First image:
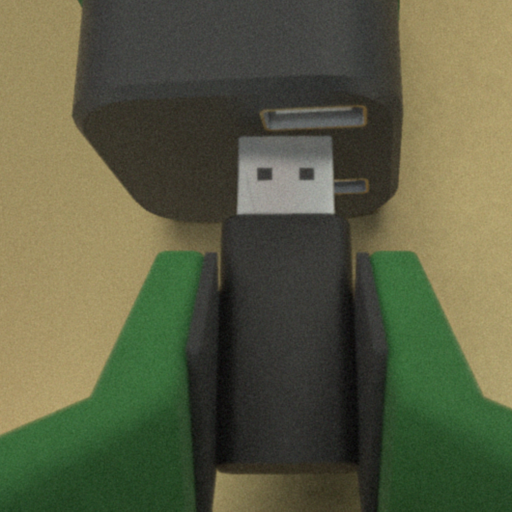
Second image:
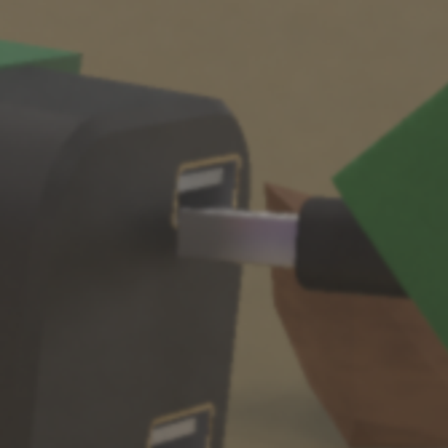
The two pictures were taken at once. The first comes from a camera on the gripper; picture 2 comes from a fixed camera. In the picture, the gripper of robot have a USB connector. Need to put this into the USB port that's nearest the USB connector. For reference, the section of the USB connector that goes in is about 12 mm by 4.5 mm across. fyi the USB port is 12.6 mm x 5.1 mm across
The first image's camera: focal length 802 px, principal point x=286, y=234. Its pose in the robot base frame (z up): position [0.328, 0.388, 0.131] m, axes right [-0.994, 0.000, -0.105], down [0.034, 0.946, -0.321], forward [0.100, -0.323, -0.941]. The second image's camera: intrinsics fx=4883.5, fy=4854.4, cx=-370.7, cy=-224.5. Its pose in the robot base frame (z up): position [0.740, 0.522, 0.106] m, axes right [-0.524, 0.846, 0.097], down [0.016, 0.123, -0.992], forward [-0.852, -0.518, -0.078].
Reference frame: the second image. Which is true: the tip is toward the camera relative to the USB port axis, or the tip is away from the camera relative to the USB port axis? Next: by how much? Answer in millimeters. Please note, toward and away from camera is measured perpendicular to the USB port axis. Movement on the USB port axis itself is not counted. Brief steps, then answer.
The second image: tip at x=203, y=233, USB port at x=206, y=191
The first image: tip at x=285, y=144, USB port at x=313, y=118
Let g be the gap along the axis, d the offset away from the second image's camera, and s the offset downward in the second image
s ≈ 3.9 mm
In the second image it looks 0.4 mm out along the axis: 0.91 g + 0.4 d = 0.4
In the first image it looks -3.8 mm across the axis (right is positive): 0.99 d - 0.1 s = -3.8
Solving: g = 2.0 mm, d = -3.4 mm
Answer: Toward, 3.4 mm

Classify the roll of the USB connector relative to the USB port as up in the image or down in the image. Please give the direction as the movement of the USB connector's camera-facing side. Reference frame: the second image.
Up

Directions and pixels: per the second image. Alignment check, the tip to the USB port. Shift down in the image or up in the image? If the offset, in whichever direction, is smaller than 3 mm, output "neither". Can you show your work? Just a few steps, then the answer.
Tip at x=203, y=233, USB port at x=206, y=191
Gap along the axis ≈ 1.9 mm
Pushed straight in, it lands at x=183, y=230
Its miss has a component of 42.5 px down in the image
Scale that way ≈ 10.99 px/mm
Offset = 42.5 / 10.99 = 3.9 mm
Answer: Up

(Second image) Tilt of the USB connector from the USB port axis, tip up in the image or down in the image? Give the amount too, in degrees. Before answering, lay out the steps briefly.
Tip at x=203, y=233
10 mm back along its center line: x=306, y=241
If it were straight, that would be at x=305, y=252
The difference has a component of 11.1 px up in the image
At about 11.19 px/mm, that's 11.1 / 11.19 = 1.0 mm
Its rear end leans asin(1.0 / 10) = 6° that way, so its tip points down in the image
Answer: Down, 6°
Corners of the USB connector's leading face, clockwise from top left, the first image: x=238, y=135, x=332, y=134, x=330, y=152, x=240, y=153
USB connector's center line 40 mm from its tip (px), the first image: x=287, y=456
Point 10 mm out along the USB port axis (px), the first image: x=314, y=190
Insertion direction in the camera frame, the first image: [0.00, -0.95, 0.32]
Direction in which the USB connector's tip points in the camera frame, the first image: [-0.01, -0.91, 0.42]
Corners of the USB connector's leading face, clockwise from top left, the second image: x=177, y=208, x=231, y=209, x=228, y=258, x=174, y=258
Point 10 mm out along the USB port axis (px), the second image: x=307, y=209
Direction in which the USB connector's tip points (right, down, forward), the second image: [-0.86, -0.02, 0.51]
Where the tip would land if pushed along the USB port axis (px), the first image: x=285, y=130

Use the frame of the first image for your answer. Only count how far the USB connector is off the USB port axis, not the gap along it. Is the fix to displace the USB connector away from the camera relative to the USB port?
No

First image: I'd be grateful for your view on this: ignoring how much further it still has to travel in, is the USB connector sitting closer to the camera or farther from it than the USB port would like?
farther
